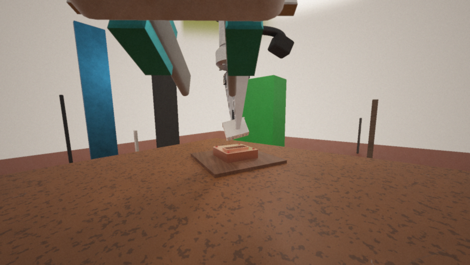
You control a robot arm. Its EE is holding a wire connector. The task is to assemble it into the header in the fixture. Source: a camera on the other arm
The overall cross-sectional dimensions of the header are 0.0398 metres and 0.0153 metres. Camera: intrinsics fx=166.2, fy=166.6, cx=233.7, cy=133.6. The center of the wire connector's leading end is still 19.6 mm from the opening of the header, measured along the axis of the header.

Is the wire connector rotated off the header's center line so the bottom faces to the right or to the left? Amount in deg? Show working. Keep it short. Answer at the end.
Bottom at (238,136)
20 mm back along its center line: (234,126)
If it were straight, that would be at (238,124)
The difference has a component of 3.4 px to the left
At about 0.58 px/mm, that's 3.4 / 0.58 = 5.9 mm
Its tail end leans asin(5.9 / 20) = 17° that way, so its bottom points to the right
Final answer: 17 degrees right
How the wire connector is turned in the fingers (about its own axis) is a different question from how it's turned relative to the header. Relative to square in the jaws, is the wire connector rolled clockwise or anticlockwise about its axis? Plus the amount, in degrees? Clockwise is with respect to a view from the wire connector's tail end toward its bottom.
4 degrees clockwise
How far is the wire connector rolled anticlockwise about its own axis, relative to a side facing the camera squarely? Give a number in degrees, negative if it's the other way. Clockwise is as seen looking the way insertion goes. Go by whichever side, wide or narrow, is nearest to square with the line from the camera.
10
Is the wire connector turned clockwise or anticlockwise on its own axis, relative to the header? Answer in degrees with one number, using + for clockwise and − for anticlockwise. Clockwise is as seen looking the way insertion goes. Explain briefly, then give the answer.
Across its bottom, its midline runs from (227,139) to (248,133)
Matched to the header, that would run from (227,137) to (247,135)
So it's rolled about 21° clockwise
Final answer: 21
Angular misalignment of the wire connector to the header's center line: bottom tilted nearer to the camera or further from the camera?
nearer
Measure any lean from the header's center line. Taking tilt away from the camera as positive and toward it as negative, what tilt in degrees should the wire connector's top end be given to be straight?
-31°
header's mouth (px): (235,147)
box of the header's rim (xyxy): [223, 145, 247, 149]
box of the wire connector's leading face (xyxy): [227, 131, 249, 141]
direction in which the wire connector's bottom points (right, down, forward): [0.29, 0.88, -0.38]
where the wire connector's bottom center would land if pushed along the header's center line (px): (238,147)
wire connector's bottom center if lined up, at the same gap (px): (235,136)
